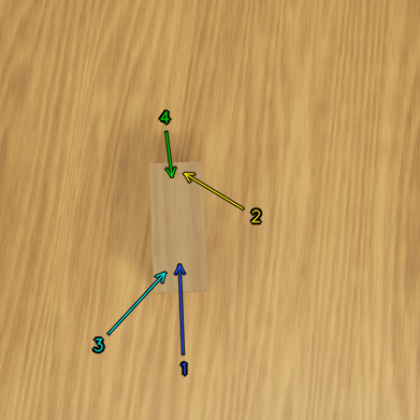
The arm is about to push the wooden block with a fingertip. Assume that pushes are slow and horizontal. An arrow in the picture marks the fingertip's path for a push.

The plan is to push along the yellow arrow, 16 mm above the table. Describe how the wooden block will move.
It slides, and turns counterclockwise by about 25° (seen from above).
